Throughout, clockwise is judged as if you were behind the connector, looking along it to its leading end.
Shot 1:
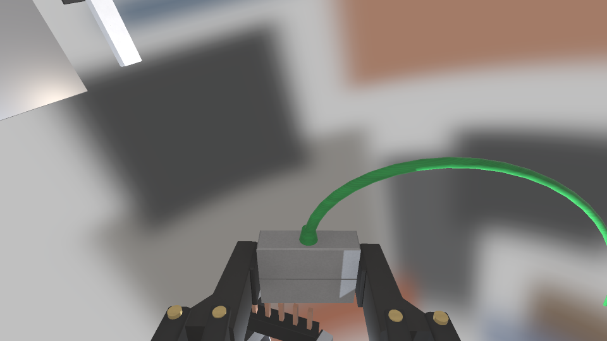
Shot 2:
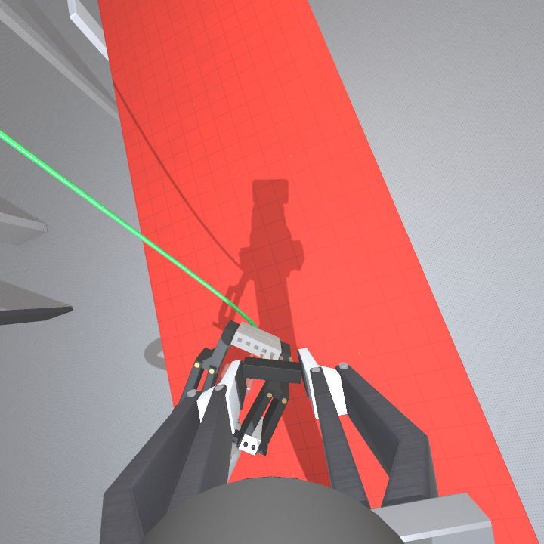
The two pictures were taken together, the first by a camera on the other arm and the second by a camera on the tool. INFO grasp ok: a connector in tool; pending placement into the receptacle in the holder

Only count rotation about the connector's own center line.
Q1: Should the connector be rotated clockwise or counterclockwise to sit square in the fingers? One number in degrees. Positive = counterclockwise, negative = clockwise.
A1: 17
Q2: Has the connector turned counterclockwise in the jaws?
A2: no
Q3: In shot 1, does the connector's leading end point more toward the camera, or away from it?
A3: toward
